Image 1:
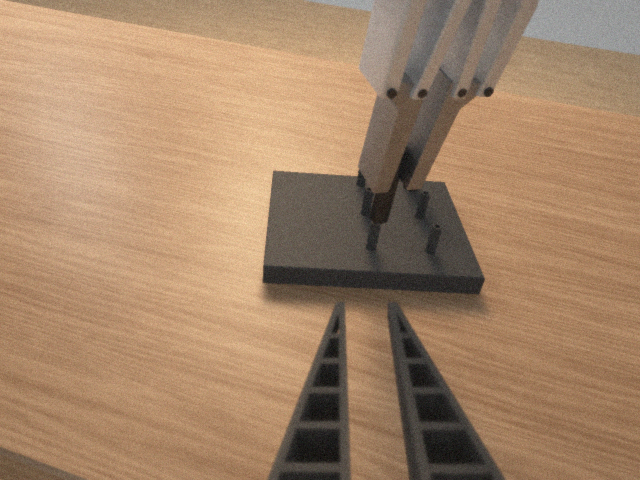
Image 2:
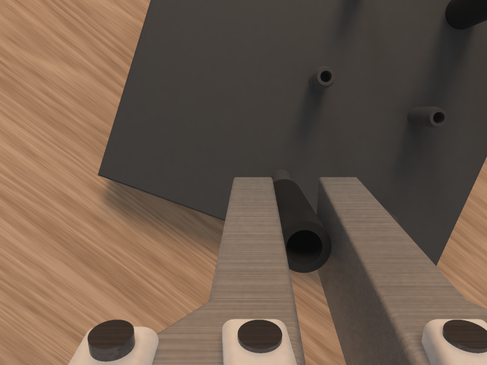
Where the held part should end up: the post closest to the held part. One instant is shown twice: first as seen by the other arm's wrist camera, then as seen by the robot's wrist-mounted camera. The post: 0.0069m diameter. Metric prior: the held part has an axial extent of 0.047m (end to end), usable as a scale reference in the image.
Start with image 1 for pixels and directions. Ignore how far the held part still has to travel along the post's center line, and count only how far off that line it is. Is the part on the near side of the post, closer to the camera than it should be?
Yes
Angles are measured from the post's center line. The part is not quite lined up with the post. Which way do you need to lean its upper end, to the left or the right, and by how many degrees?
To the left, 3°
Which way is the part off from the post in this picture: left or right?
right
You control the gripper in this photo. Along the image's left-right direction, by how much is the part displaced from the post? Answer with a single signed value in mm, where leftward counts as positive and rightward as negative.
-1.1 mm
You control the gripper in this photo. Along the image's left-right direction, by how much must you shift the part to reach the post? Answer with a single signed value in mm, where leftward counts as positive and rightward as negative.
+1.1 mm
